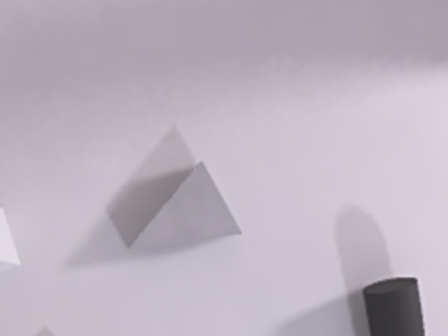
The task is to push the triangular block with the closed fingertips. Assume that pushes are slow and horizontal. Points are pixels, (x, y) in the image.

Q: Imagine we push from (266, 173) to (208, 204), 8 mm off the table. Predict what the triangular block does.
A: It slides along with almost no turn.
